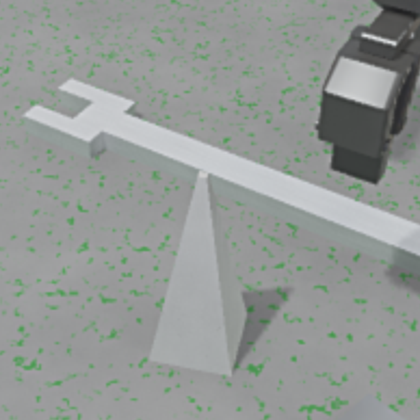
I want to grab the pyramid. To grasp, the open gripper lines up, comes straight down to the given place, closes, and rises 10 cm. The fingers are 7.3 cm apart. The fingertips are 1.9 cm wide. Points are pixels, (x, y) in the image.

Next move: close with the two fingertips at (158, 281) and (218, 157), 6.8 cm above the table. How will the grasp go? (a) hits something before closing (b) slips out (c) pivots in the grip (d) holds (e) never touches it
d
